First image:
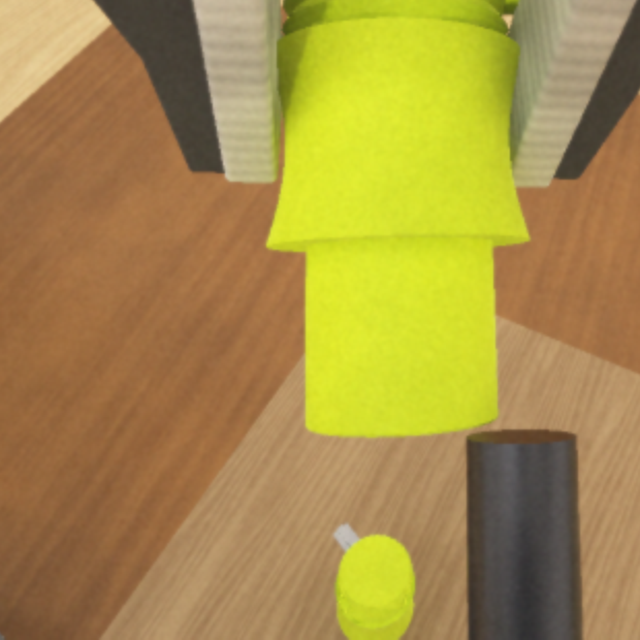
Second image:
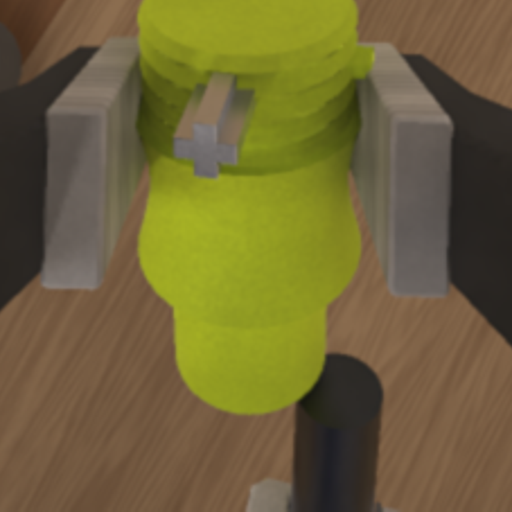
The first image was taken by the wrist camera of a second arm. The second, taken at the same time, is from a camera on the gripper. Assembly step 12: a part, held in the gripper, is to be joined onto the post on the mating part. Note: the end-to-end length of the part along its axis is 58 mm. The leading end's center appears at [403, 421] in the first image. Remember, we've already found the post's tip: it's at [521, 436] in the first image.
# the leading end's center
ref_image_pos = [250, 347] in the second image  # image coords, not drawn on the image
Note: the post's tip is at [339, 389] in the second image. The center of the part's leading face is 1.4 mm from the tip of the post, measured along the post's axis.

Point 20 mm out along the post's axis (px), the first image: [517, 256]
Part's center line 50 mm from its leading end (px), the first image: [396, 9]
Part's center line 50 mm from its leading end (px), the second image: [248, 54]
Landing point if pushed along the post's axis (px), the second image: [250, 354]
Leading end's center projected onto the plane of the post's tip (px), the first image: [402, 434]
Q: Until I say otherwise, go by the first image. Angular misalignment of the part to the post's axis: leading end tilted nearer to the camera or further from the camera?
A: Further
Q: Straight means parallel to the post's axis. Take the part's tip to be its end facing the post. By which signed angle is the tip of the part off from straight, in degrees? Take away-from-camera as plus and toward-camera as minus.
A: +1.6°
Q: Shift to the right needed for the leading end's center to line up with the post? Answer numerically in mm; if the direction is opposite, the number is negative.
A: +13.5
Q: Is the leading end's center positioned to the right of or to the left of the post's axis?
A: Left
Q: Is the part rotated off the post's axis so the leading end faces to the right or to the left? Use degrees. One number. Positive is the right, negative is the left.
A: +1.2
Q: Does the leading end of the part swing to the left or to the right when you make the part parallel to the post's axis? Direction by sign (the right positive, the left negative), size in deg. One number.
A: -1.2
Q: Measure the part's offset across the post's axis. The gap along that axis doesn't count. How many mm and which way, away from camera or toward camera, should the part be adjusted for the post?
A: 3.5 mm toward the camera.
